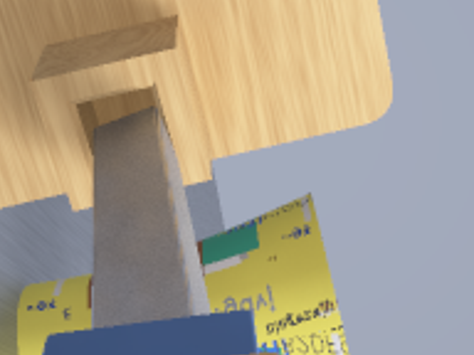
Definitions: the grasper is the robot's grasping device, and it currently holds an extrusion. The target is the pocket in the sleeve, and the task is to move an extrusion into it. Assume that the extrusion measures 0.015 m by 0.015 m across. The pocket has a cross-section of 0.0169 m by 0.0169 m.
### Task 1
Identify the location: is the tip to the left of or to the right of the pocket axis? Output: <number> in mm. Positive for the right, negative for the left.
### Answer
3.3

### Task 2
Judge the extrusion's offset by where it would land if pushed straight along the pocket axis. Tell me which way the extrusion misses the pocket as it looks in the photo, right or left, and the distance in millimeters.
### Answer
Right, 3.3 millimeters

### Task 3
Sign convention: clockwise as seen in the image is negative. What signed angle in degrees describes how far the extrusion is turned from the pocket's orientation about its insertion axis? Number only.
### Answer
6

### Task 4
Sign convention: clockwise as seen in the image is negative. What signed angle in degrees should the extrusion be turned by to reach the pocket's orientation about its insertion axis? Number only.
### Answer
-6

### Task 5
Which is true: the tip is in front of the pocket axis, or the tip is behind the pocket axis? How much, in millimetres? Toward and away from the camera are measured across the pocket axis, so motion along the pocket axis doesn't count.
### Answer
2.6 mm behind

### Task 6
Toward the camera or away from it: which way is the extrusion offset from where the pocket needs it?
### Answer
Away

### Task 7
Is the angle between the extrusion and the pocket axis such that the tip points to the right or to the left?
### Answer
Left

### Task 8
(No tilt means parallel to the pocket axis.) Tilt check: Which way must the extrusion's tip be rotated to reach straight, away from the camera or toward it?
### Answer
The tip must be rotated 5° toward the camera.

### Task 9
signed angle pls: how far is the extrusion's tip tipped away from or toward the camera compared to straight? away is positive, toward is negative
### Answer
+5°

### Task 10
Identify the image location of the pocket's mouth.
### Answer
(123, 132)

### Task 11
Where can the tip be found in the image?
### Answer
(136, 146)

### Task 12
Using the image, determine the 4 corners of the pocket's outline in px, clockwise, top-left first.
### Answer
(74, 106), (150, 88), (170, 157), (96, 174)

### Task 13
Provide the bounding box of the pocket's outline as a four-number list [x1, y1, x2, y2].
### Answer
[74, 88, 170, 174]

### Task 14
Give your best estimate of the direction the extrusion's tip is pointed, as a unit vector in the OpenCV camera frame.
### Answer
[-0.17, -0.32, 0.93]

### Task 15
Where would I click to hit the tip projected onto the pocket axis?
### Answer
(122, 134)

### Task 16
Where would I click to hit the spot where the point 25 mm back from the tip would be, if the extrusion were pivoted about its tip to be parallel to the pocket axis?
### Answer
(129, 198)

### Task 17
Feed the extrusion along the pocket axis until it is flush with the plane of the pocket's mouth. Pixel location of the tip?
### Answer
(136, 144)

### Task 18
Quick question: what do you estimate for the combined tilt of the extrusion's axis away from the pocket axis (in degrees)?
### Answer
6

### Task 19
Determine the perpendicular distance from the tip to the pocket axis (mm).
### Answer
4.1
